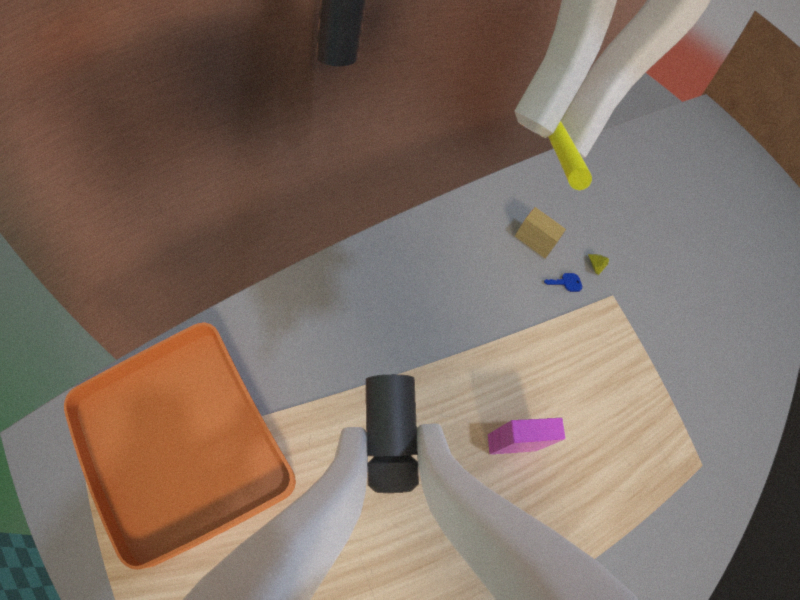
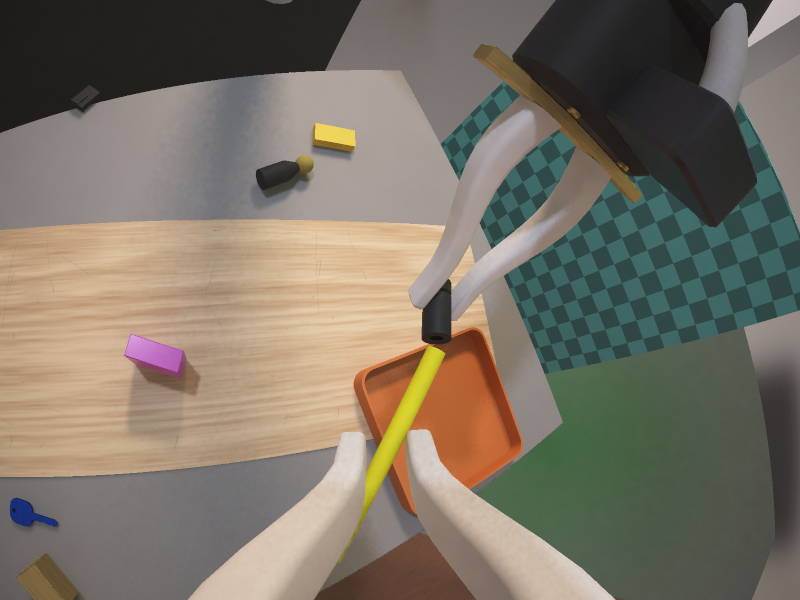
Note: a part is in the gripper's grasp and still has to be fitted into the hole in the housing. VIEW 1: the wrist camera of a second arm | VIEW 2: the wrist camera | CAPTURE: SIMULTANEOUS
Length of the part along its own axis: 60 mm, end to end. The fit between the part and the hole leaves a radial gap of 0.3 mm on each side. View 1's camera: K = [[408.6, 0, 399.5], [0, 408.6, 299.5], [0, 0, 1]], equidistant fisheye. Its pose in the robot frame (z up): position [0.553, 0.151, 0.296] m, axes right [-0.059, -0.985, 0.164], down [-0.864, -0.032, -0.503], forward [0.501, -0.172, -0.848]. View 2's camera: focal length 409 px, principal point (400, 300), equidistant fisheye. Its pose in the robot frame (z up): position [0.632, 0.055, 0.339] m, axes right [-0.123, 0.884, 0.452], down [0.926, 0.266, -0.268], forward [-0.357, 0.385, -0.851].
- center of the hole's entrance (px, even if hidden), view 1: (390, 379)
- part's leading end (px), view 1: (580, 179)
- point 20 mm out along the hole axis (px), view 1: (387, 304)
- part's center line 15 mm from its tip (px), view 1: (565, 149)
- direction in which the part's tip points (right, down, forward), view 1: [-0.15, 0.69, -0.71]
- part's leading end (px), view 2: (436, 349)
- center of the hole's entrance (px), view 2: (436, 338)
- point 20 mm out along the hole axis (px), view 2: (435, 385)
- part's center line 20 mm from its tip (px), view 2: (401, 422)
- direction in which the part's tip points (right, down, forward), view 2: [0.44, -0.87, 0.23]
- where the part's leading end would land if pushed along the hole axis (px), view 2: (437, 257)
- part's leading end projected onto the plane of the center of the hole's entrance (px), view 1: (616, 316)
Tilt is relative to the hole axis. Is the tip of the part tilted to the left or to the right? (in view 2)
The tip is tilted to the right.
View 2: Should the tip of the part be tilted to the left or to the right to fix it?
The tip should be tilted to the left.
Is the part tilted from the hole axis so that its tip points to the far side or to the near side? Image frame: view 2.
near side
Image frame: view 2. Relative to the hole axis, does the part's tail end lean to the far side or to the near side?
far side
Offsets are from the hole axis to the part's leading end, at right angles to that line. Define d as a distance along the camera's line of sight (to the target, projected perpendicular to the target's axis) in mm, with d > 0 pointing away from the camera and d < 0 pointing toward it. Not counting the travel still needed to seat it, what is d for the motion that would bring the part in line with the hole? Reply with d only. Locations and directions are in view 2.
57.7
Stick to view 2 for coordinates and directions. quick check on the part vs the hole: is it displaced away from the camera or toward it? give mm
toward the camera, 57.7 mm
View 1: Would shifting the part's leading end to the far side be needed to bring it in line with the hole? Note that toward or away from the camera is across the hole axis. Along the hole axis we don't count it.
yes
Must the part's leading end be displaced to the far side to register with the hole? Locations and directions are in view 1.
yes
